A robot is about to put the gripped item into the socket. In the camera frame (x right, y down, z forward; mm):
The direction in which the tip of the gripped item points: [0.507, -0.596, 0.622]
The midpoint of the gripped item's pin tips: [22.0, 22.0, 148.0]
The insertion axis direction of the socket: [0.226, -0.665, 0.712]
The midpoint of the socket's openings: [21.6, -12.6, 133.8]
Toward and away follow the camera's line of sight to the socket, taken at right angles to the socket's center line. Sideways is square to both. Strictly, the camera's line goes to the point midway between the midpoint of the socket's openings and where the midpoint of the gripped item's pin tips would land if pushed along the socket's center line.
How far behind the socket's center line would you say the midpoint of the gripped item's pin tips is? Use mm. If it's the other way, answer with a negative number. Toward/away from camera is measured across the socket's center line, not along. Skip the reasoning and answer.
+35.0
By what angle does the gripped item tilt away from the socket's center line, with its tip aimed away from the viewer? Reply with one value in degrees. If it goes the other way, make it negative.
-1
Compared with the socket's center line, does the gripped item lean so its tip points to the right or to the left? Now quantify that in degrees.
17° right
